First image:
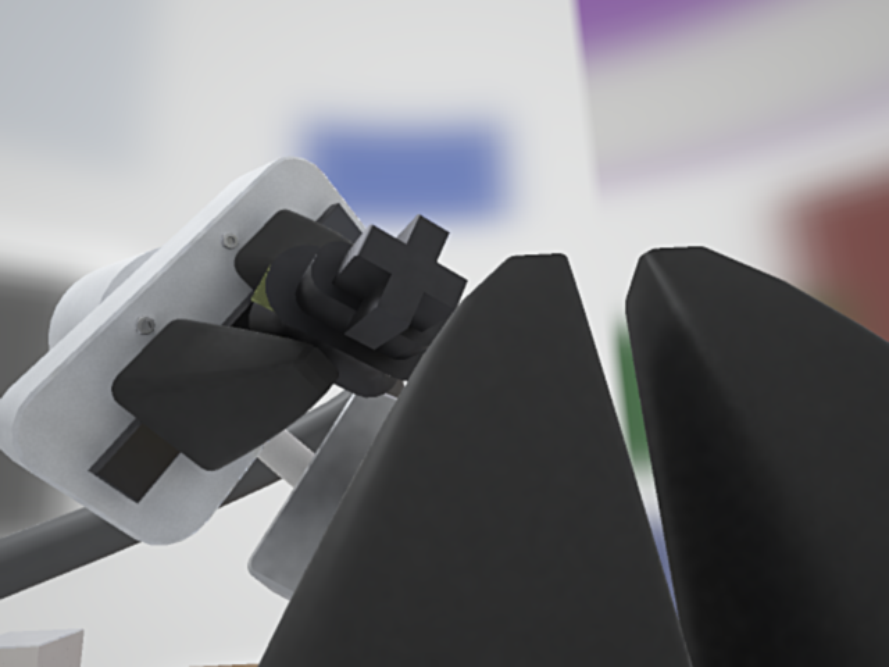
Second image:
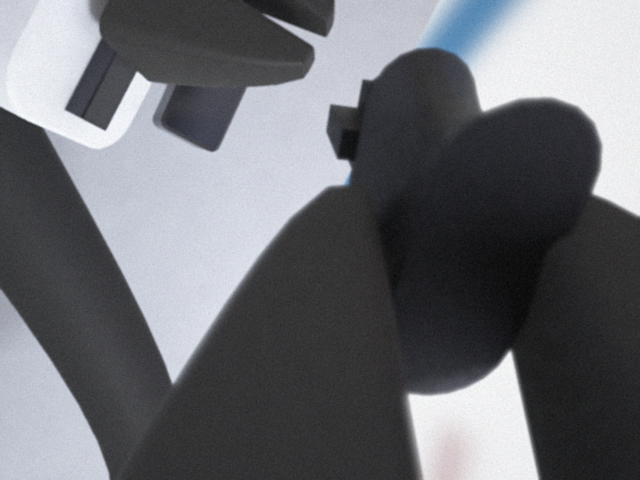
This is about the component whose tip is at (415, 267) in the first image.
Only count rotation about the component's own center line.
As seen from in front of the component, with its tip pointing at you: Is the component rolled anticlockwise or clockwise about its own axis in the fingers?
anticlockwise
